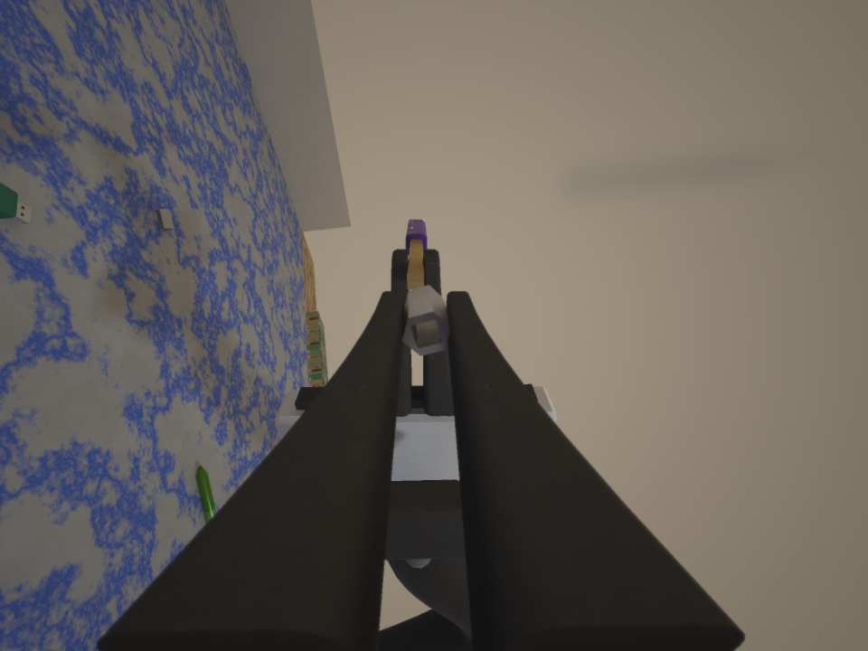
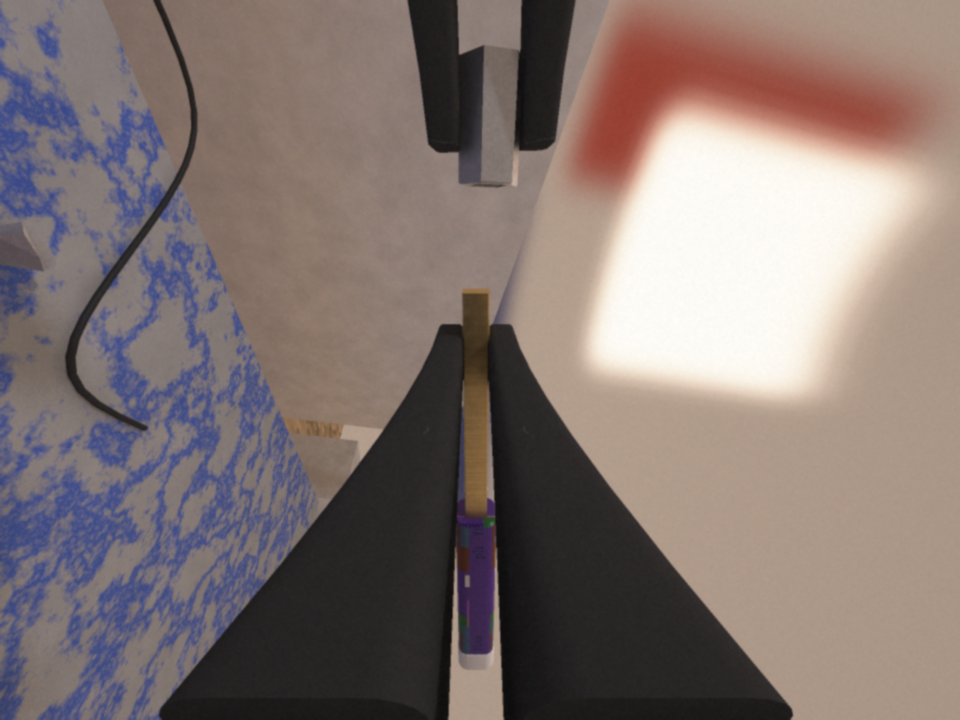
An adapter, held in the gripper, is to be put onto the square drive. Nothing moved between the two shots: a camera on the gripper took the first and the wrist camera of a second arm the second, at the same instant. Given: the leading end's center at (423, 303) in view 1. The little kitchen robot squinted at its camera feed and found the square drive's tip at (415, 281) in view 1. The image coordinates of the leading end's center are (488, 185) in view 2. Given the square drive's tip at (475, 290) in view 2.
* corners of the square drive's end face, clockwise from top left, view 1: (406, 273), (424, 273), (424, 289), (407, 289)
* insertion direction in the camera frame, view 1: [-0.03, -0.43, 0.90]
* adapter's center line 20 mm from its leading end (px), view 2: (491, 72)
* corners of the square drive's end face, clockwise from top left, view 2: (462, 288), (489, 288), (489, 293), (462, 293)
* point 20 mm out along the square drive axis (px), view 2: (475, 197)
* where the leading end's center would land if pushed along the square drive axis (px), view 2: (487, 290)
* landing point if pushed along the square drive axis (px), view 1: (422, 282)

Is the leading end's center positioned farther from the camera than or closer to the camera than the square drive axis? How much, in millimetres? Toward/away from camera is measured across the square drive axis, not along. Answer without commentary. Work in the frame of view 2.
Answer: closer, 0.3 mm

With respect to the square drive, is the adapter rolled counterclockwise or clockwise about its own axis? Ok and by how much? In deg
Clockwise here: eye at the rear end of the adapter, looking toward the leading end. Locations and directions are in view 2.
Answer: counterclockwise, 15 degrees
